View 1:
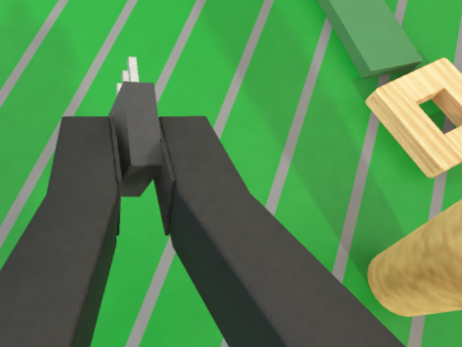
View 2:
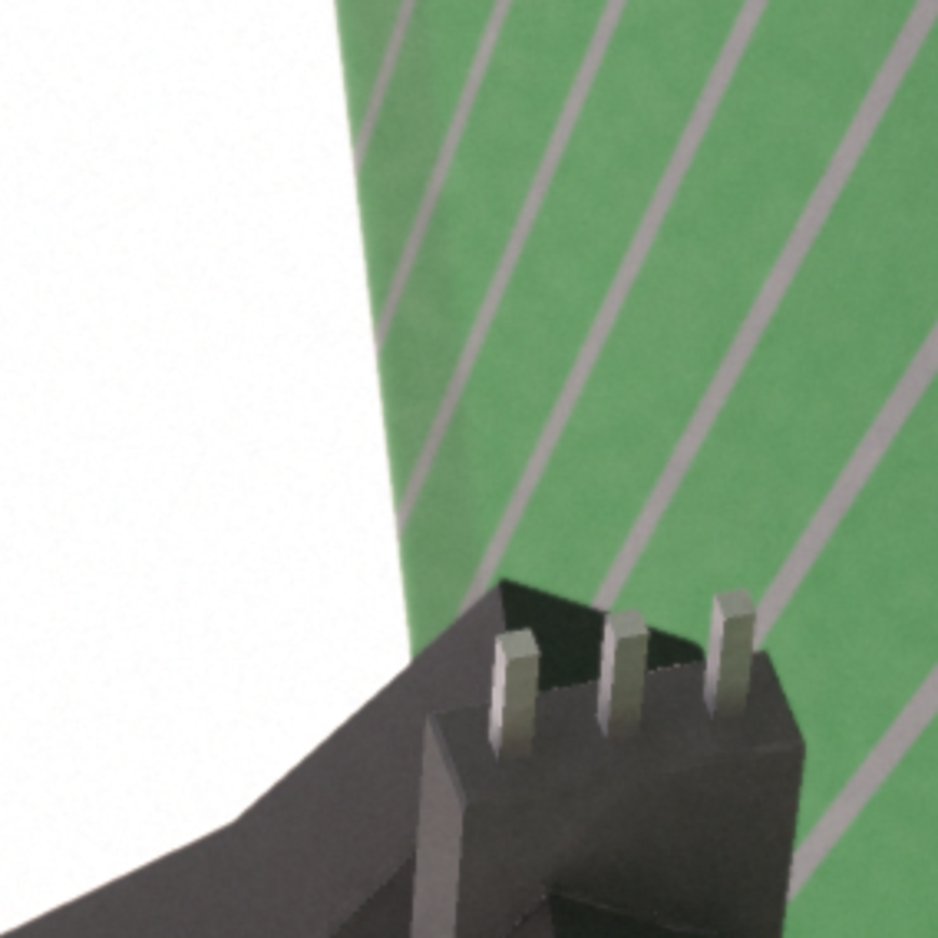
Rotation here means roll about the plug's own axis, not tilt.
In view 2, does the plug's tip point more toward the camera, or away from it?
toward
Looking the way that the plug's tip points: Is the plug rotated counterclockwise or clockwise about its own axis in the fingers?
clockwise
